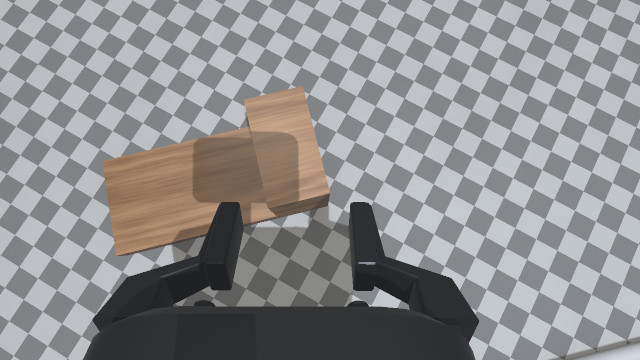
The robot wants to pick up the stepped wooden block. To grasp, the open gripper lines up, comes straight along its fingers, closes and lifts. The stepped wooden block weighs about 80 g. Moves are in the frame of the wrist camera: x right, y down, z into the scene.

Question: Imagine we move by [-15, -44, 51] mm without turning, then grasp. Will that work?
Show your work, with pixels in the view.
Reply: Open fingertips: [231, 114] and [309, 115]
Their height above the table: 48 mm
Way in: a finger hits the stepped wooden block at [316, 139].
Answer: No

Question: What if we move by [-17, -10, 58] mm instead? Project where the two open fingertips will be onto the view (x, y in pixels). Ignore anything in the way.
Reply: [231, 184] and [307, 184]

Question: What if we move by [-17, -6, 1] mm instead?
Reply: [195, 197] and [302, 198]
